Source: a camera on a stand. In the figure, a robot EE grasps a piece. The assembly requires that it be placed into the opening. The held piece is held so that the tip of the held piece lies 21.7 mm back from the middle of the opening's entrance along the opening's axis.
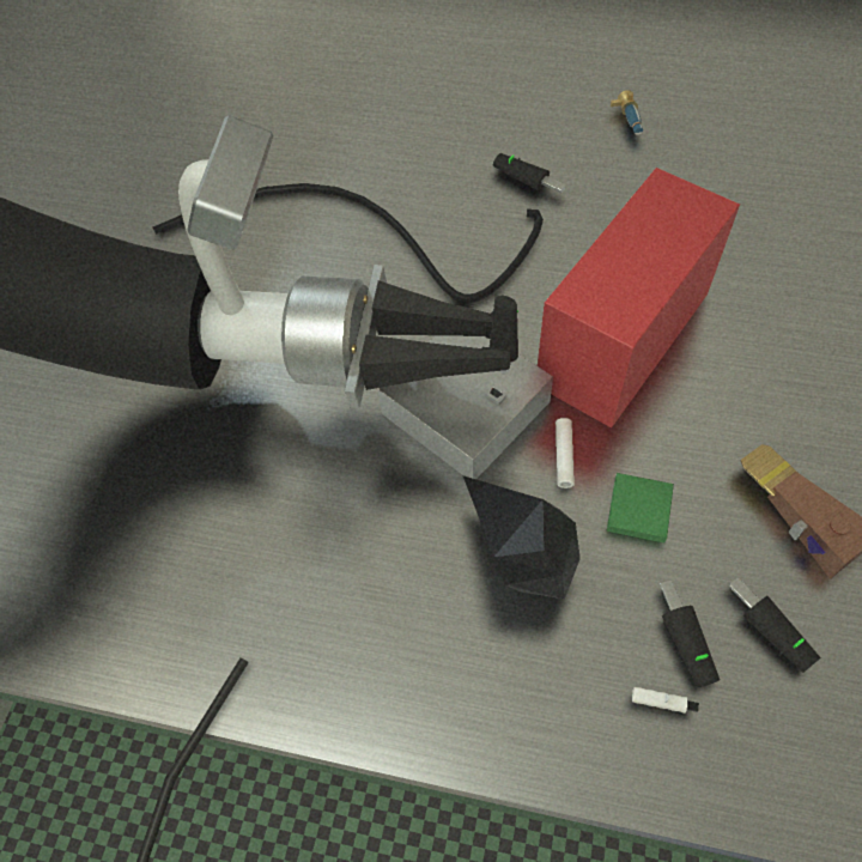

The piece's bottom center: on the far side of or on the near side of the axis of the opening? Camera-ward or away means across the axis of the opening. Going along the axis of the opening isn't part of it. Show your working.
Bottom at (502, 370), opening at (495, 393)
Gap along the axis ≈ 21.7 mm
Pushed straight in, it lands at (501, 391)
Its miss has a component of 1.8 px to the far side
Scale that way ≈ 1.42 px/mm
Offset = 1.8 / 1.42 = 1.3 mm
Answer: Far side

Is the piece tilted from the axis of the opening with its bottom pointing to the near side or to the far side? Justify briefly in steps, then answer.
Bottom at (502, 370)
50 mm back along its center line: (505, 311)
If it were straight, that would be at (505, 316)
The difference has a component of 4.9 px to the far side
At about 1.52 px/mm, that's 4.9 / 1.52 = 3.2 mm
Its upper end leans asin(3.2 / 50) = 4° that way, so its bottom points to the near side
Answer: Near side

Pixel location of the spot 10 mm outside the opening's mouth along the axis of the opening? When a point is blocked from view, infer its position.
(496, 383)

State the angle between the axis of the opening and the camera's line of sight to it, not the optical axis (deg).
33

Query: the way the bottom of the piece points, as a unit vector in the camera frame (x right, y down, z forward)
[0.04, 0.56, 0.82]

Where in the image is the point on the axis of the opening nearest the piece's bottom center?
(496, 372)
